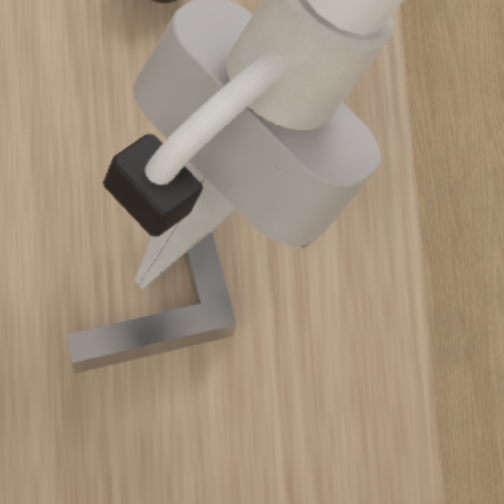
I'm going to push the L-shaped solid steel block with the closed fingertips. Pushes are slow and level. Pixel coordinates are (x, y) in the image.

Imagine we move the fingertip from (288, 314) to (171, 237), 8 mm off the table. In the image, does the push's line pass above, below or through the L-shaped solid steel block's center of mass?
Above it

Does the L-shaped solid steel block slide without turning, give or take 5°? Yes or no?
No
